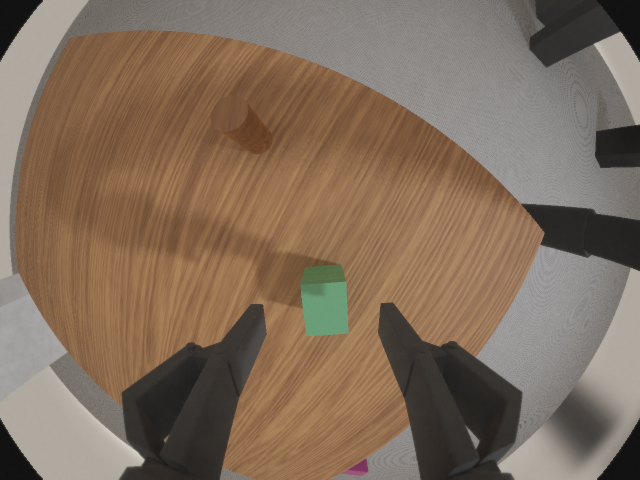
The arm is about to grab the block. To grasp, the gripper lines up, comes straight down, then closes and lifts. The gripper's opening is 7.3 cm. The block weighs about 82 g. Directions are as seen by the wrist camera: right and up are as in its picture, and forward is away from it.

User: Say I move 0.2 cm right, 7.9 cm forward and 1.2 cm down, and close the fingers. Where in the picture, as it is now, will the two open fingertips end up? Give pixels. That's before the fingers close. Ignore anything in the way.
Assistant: [285, 304] and [360, 303]

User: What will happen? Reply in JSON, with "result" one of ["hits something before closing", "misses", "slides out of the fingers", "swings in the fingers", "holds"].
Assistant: {"result": "holds"}

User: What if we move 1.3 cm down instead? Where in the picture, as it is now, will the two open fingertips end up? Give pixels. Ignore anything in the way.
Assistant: [266, 337] and [377, 337]

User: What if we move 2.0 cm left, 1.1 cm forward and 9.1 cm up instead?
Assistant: [240, 183] and [347, 178]

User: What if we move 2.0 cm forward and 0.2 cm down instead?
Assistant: [271, 313] and [372, 312]

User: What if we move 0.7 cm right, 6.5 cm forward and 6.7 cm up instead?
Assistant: [288, 222] and [369, 221]

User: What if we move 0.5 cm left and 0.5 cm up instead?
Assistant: [256, 312] and [371, 312]

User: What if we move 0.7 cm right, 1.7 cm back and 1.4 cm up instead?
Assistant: [269, 306] and [399, 304]

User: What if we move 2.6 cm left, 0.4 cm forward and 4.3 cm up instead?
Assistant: [226, 252] and [338, 251]
